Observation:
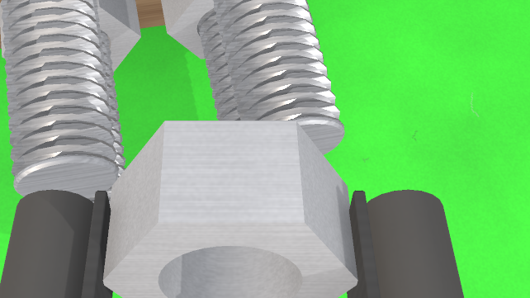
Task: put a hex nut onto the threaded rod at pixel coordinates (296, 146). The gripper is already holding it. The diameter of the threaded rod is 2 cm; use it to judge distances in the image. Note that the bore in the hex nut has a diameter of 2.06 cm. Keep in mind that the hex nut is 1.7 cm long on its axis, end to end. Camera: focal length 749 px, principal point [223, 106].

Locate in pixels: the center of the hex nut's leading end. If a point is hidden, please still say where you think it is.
[229, 184]

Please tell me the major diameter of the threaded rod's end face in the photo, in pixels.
94 px

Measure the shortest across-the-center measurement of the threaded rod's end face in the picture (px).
37 px

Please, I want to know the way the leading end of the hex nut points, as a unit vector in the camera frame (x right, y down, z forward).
[0.00, -0.76, 0.65]

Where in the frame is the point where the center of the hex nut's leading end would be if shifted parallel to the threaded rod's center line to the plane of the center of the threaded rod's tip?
[214, 108]

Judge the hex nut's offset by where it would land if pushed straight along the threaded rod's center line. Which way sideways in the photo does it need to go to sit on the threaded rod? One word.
right

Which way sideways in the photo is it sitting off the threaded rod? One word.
left

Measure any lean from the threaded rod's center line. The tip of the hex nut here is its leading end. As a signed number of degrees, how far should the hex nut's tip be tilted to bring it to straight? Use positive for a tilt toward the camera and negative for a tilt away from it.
+15°

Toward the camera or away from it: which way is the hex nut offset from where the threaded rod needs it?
Toward

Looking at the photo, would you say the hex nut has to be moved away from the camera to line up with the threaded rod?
Yes

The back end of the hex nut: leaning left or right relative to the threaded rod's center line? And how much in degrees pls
Left, 8°

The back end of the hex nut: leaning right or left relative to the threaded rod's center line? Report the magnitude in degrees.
Left, 8°

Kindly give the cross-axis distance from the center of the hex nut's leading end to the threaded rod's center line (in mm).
26.4 mm
